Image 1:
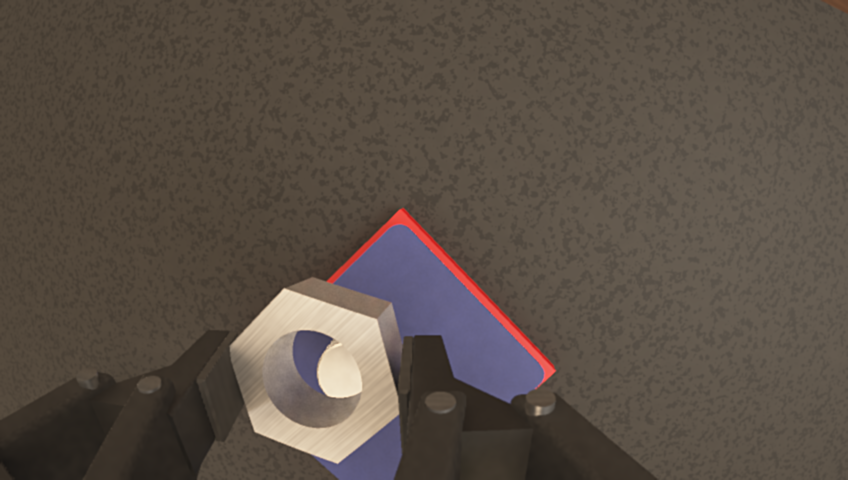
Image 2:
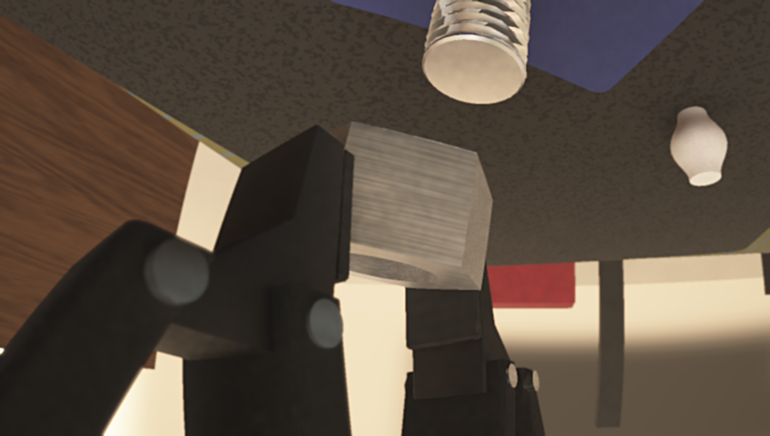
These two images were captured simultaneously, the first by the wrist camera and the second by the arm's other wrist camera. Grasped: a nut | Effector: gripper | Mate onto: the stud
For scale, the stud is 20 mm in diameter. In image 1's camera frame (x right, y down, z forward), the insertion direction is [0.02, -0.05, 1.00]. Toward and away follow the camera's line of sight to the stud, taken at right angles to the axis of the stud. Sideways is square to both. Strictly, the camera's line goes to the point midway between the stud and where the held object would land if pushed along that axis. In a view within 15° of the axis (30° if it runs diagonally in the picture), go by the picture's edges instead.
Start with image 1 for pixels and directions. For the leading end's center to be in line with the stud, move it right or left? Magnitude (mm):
6.0 mm right
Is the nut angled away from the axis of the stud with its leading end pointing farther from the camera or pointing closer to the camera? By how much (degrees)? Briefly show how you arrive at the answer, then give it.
If it were straight, the nut would be seen about 21° from end-on
It's seen about 24° from end-on
Its back end leans 24 - 21 = 3° farther from the camera, so its leading end points closer to the camera
So: 3 deg closer
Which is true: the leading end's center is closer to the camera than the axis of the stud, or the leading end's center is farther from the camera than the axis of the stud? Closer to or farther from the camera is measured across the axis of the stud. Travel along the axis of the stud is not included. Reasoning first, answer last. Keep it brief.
Image 1: leading end at [334, 355], stud at [350, 376]
Image 2: leading end at [395, 173], stud at [472, 74]
Let g be the gap along the axis, d the offset away from image 1's camera, and s the offset to the right in image 1
s ≈ -6.0 mm
In image 1 it looks -2.4 mm out along the axis: 0.38 g + 0.92 d + 0.06 s = -2.4
In image 2 it looks 19.3 mm out along the axis: 0.76 g - 0.01 d - 0.64 s = 19.3
Solving: g = 20.2 mm, d = -10.6 mm
So: Closer
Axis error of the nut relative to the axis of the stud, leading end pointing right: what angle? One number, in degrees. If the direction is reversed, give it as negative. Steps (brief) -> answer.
Leading end at [334, 355]
10 mm back along its center line: [321, 369]
If it were straight, that would be at [324, 369]
The difference has a component of 2.9 px left
At about 4.85 px/mm, that's 2.9 / 4.85 = 0.6 mm
Its back end leans asin(0.6 / 10) = 3° that way, so its leading end points right
So: +3
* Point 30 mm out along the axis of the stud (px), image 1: [326, 421]
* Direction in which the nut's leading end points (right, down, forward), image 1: [0.09, -0.05, 0.99]
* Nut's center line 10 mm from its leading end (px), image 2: [384, 228]
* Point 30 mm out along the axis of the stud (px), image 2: [445, 226]
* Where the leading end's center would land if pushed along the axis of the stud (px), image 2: [417, 84]
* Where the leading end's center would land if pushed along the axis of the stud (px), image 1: [350, 334]
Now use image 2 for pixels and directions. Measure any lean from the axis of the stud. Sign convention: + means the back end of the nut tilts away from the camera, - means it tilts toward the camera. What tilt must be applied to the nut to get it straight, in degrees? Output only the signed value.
-3
